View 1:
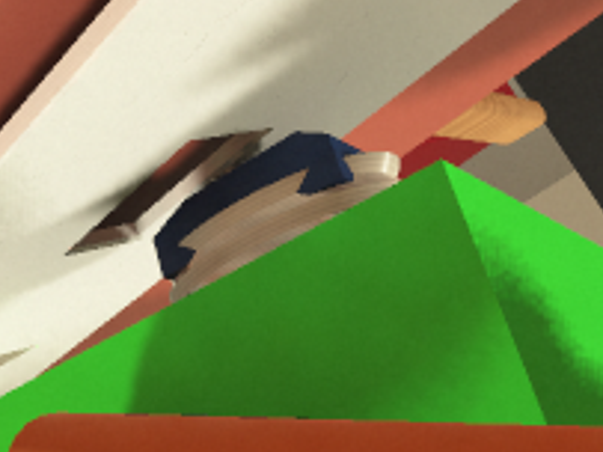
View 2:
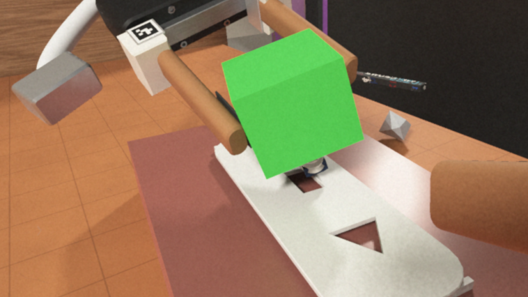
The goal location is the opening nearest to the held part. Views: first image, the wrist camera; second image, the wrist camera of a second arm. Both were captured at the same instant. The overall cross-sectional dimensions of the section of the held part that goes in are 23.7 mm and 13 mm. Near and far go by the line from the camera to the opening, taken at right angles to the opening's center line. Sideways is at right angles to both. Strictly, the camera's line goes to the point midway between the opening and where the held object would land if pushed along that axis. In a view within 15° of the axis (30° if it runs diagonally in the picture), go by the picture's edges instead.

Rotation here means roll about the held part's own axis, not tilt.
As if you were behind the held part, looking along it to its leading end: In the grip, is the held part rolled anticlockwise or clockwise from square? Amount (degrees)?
20.0 degrees clockwise
